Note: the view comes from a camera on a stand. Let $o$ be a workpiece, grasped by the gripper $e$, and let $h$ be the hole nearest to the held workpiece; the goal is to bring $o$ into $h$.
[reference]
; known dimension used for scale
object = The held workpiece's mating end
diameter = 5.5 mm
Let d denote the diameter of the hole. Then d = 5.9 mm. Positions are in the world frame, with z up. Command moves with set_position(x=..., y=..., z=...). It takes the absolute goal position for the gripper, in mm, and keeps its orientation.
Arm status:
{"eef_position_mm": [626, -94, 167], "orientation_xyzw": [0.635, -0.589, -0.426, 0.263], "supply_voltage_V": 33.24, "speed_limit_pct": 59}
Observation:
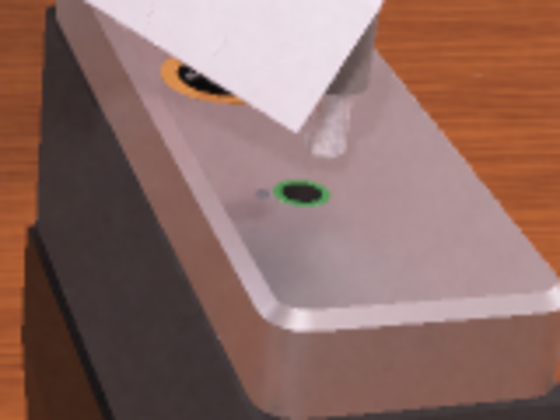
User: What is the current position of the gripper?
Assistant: [626, -94, 167]
